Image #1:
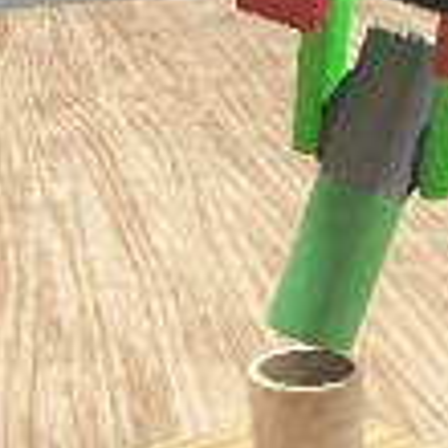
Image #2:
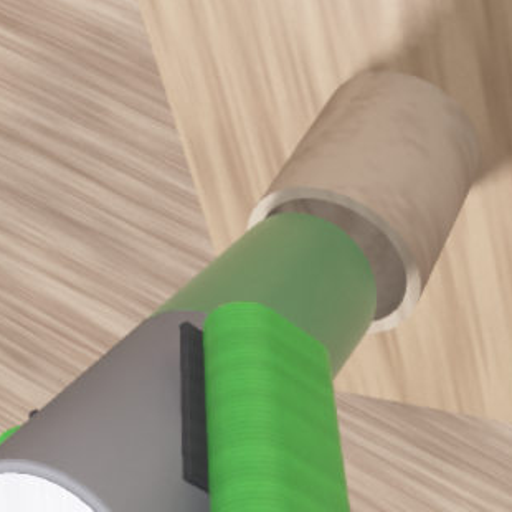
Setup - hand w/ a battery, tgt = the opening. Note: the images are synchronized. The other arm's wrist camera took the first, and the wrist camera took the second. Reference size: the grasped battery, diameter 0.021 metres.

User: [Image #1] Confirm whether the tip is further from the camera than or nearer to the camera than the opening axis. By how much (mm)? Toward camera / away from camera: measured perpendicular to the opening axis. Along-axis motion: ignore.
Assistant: 1.8 mm further

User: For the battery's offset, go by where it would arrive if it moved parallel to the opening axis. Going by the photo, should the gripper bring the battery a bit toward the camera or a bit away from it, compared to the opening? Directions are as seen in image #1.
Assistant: A bit toward the camera, 1.8 mm.

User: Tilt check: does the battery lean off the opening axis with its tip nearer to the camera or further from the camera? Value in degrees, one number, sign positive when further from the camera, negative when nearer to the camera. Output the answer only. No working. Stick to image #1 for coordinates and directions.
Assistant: -7

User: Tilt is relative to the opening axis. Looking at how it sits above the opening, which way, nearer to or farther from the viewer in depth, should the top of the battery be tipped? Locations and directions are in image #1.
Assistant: Toward the viewer

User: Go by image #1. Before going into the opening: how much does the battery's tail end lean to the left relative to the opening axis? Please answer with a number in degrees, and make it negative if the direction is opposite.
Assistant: -20

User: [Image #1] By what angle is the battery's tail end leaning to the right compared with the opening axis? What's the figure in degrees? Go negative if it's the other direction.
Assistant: 20
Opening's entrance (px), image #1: (306, 367)
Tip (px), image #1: (308, 335)
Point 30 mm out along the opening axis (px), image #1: (303, 243)
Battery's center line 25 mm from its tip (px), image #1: (345, 233)
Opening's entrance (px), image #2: (330, 262)
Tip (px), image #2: (302, 285)
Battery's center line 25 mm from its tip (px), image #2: (236, 359)
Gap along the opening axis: 7.2 mm
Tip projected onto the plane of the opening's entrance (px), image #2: (321, 252)
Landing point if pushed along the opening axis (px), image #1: (308, 364)

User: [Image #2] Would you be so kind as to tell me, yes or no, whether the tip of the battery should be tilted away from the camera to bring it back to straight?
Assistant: No
